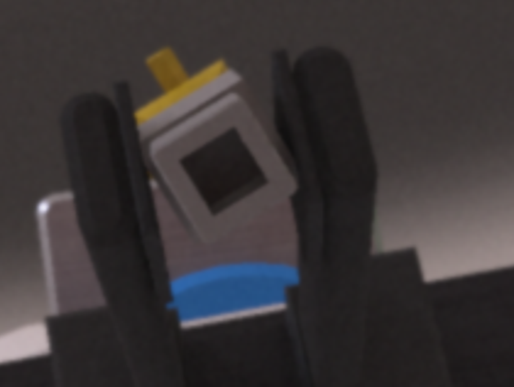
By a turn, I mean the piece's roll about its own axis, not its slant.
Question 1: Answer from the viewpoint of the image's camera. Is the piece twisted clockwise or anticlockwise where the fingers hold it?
anticlockwise
